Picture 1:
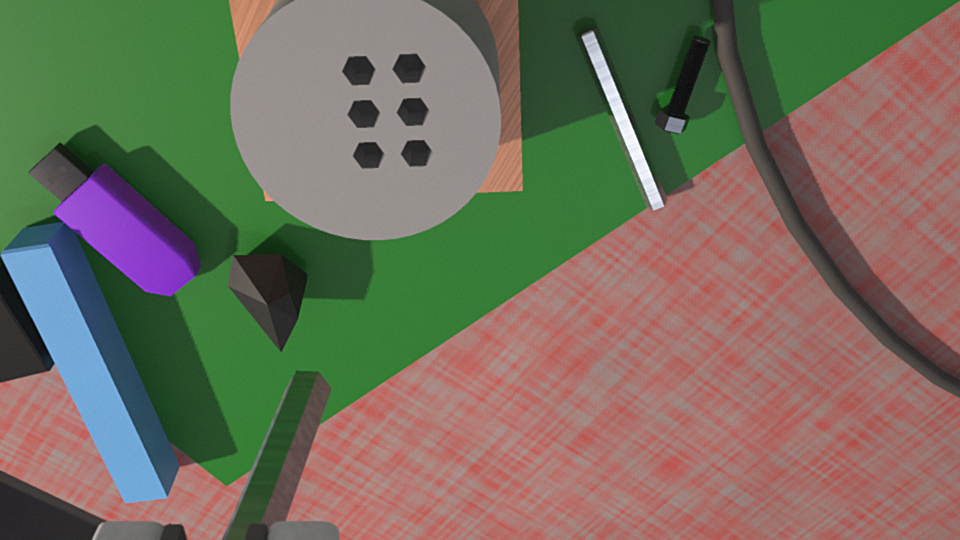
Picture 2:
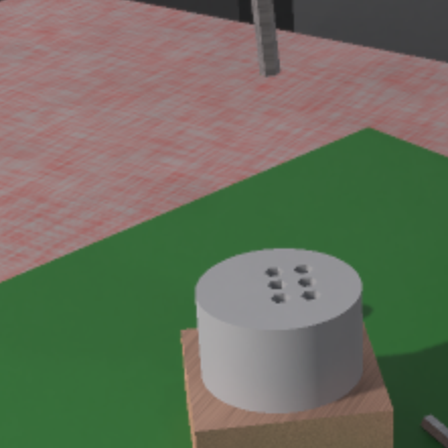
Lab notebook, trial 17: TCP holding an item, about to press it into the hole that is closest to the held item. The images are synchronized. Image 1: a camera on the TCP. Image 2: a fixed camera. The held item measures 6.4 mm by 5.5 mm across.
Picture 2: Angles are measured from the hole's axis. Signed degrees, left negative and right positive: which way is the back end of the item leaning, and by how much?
-4°

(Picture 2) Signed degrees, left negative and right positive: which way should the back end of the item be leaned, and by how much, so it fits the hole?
+4°

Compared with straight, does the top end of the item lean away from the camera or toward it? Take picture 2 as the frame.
away

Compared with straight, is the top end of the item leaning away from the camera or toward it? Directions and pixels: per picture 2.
Away
